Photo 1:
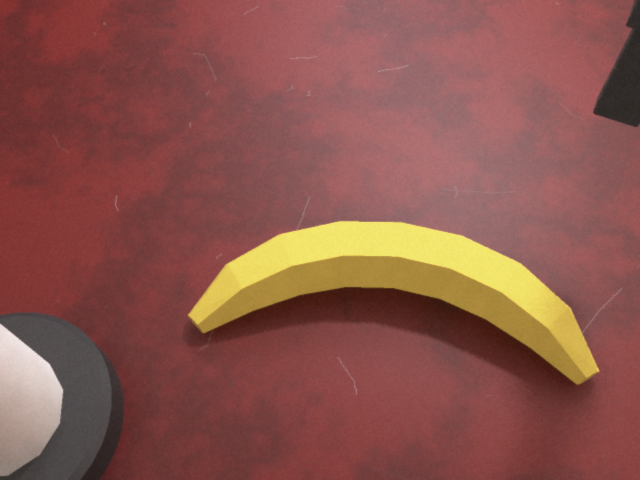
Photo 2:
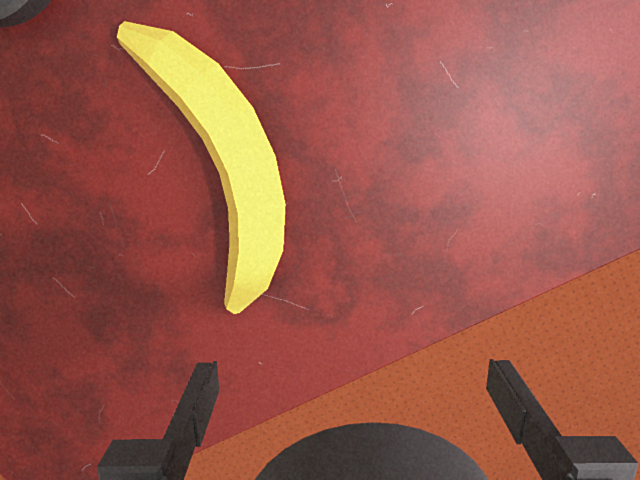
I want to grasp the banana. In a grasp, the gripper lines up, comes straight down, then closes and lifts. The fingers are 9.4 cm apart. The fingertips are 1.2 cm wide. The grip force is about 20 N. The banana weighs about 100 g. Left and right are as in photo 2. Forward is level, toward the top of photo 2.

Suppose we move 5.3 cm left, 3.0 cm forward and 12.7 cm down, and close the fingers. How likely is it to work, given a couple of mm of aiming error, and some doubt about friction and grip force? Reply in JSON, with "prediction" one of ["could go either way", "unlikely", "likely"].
{"prediction": "likely"}

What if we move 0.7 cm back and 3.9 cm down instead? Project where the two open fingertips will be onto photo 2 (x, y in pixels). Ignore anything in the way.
(238, 337) and (455, 335)

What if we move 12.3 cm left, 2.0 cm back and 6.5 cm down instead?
(2, 333) and (191, 332)
